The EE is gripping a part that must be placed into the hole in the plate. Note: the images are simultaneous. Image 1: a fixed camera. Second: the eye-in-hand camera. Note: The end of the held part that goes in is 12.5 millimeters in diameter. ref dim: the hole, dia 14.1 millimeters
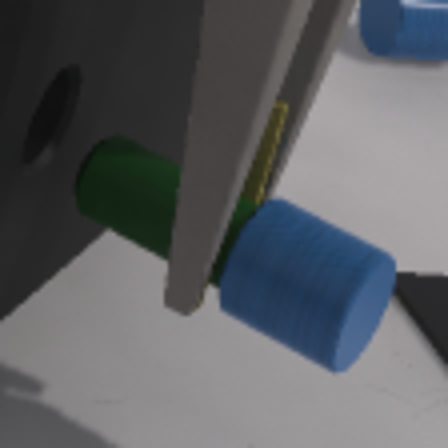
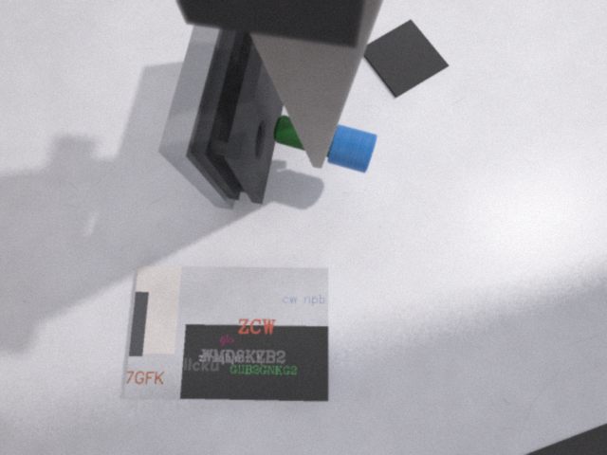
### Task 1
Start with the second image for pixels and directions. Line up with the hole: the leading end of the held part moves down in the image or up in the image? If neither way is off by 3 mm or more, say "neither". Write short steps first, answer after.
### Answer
Tip at (276, 128), hole at (260, 140)
Gap along the axis ≈ 3.5 mm
Pushed straight in, it lands at (269, 126)
Its miss has a component of 15.2 px up in the image
Scale that way ≈ 2.41 px/mm
Offset = 15.2 / 2.41 = 6.3 mm
So: Down
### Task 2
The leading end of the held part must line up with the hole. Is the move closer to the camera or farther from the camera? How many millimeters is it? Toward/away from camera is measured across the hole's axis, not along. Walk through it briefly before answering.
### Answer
The second image: tip at (276, 128), hole at (260, 140)
The first image: tip at (92, 169), hole at (52, 119)
Let g be the gap along the axis, d the offset away from the second image's camera, and s the offset downward in the second image
s ≈ -6.3 mm
In the second image it looks 6.5 mm out along the axis: 0.98 g + 0.21 d = 6.5
In the first image it looks 4.0 mm across the axis (down is positive): 0.61 d + 0.79 s = 4.0
Solving: g = 3.5 mm, d = 14.7 mm
So: Closer, 14.7 mm
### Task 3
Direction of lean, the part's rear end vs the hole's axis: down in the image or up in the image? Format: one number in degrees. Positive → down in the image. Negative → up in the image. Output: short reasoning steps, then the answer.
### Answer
Tip at (276, 128)
30 mm back along its center line: (341, 146)
If it were straight, that would be at (343, 138)
The difference has a component of 7.7 px down in the image
At about 2.35 px/mm, that's 7.7 / 2.35 = 3.3 mm
Its rear end leans asin(3.3 / 30) = 6° that way, so its tip points up in the image
So: 6
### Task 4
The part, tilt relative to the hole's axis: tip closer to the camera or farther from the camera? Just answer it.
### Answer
Farther
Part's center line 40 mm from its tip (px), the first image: (343, 303)
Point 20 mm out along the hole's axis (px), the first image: (184, 179)
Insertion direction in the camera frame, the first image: [-0.85, -0.33, 0.40]
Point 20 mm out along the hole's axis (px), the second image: (308, 148)
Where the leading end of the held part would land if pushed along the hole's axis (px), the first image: (71, 159)
